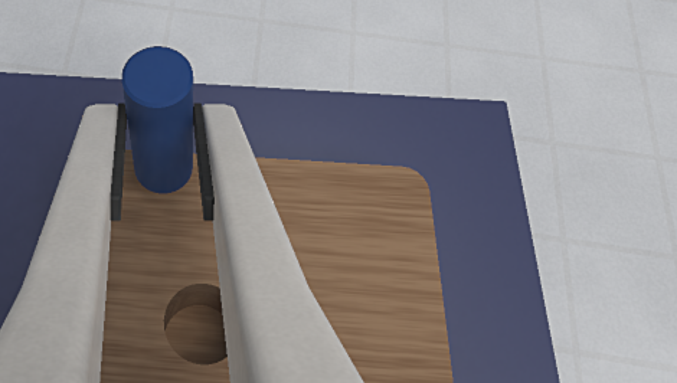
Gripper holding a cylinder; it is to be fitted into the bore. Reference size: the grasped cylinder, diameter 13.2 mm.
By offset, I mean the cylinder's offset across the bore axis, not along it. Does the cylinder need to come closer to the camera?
Yes.

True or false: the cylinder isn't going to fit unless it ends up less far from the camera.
True

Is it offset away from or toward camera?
Away

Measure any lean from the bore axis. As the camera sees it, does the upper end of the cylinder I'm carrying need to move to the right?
Yes

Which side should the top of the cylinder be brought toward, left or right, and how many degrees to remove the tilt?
Right, 2°

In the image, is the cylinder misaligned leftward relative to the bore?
Yes
